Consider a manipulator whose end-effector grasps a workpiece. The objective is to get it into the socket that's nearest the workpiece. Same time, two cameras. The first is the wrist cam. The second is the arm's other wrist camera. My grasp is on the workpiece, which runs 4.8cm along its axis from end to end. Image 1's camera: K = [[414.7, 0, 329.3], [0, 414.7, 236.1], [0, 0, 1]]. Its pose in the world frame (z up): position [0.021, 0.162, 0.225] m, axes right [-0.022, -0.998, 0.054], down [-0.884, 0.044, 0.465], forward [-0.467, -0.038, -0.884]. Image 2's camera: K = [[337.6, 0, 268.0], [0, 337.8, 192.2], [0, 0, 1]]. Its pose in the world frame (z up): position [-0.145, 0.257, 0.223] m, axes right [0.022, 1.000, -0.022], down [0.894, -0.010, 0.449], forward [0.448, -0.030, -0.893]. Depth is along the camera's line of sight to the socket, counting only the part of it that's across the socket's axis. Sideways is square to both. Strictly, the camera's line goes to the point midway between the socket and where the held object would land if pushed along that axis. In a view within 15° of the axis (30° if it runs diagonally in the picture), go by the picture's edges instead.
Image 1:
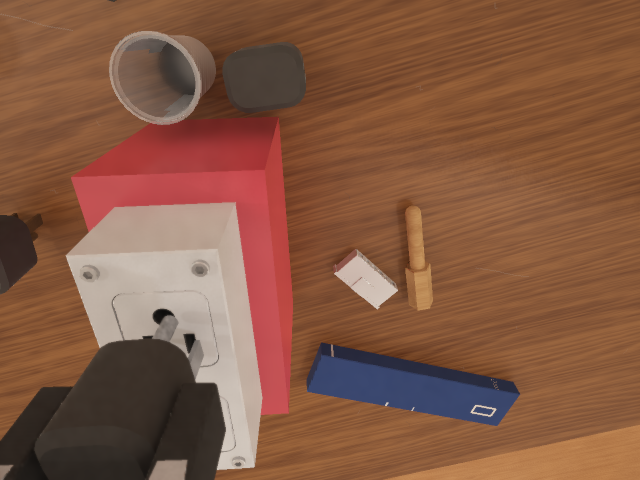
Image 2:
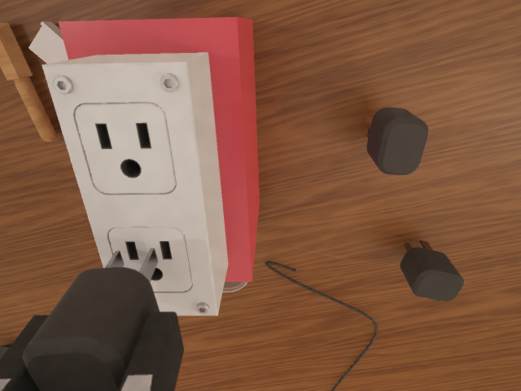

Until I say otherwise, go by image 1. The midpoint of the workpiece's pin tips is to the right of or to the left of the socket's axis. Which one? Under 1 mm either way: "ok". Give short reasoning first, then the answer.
Tip at (175, 335), socket at (167, 332)
Gap along the axis ≈ 2.4 mm
Pushed straight in, it lands at (177, 330)
Its miss has a component of 8.8 px to the right
Scale that way ≈ 3.31 px/mm
Offset = 8.8 / 3.31 = 2.7 mm
Final answer: right

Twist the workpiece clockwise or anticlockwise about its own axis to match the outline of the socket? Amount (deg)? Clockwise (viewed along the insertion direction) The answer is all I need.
3 deg clockwise

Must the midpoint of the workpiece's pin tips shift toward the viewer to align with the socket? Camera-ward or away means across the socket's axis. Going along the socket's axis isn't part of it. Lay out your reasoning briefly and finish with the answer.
Image 1: tip at (175, 335), socket at (167, 332)
Image 2: tip at (141, 266), socket at (151, 261)
Let g be the gap along the axis, d the offset away from image 1's camera, and s the offset to the right in image 1
s ≈ 2.6 mm
In image 1 it looks 0.3 mm out along the axis: 0.69 g + 0.73 d - 0.01 s = 0.3
In image 2 it looks 3.1 mm out along the axis: 0.68 g - 0.74 d + 0.04 s = 3.1
Solving: g = 2.4 mm, d = -1.8 mm
Final answer: no

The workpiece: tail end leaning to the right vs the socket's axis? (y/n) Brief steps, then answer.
Tip at (175, 335)
30 mm back along its center line: (137, 418)
If it were straight, that would be at (142, 419)
The difference has a component of 4.9 px to the left
At about 4.27 px/mm, that's 4.9 / 4.27 = 1.1 mm
Its tail end leans asin(1.1 / 30) = 2° that way, so its tip points to the right
Final answer: no
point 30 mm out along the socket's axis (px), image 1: (132, 412)
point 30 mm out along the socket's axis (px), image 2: (118, 324)
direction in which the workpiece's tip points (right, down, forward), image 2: [-0.02, -0.46, 0.89]
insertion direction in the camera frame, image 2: [0.02, -0.45, 0.89]
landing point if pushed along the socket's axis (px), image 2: (143, 262)
